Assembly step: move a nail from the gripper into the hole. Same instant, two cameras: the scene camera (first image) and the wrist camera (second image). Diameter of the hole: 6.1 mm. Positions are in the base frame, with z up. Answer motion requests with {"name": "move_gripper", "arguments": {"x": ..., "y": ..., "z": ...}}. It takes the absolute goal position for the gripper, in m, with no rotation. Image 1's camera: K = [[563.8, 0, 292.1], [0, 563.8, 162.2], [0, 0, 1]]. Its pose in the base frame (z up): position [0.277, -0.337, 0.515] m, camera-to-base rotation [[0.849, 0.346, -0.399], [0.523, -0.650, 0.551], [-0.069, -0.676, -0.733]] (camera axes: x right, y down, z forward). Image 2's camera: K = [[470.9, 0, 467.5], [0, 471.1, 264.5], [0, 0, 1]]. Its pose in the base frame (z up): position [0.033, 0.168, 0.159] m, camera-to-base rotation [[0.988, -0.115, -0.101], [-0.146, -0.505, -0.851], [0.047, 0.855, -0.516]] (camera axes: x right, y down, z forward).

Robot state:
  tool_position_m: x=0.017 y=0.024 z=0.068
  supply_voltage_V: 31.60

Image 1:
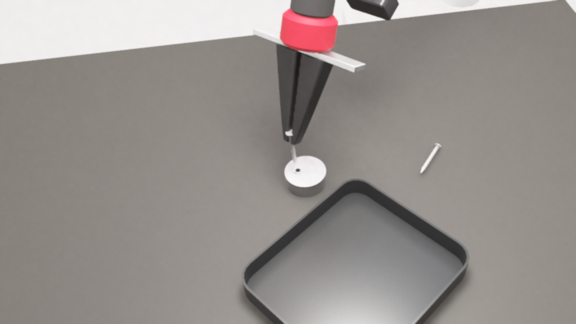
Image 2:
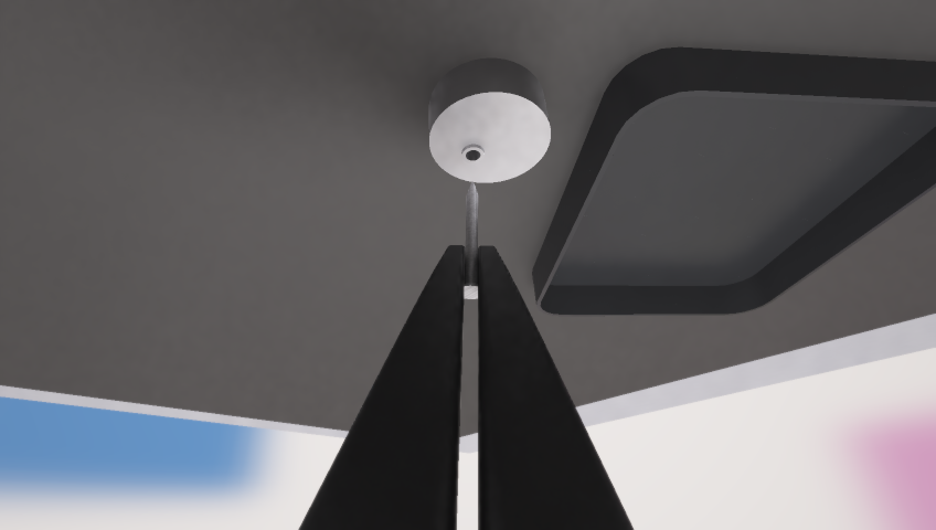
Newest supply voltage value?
31.60 V
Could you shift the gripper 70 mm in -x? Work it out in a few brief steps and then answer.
Now at x=0.017 y=0.024 z=0.068
Move by x=-0.070 y=0.000 z=0.000
x: 0.017 - 0.070 = -0.053
y: 0.024 + 0.000 = 0.024
z: 0.068 + 0.000 = 0.068
Final answer: {"name": "move_gripper", "arguments": {"x": -0.053, "y": 0.024, "z": 0.068}}
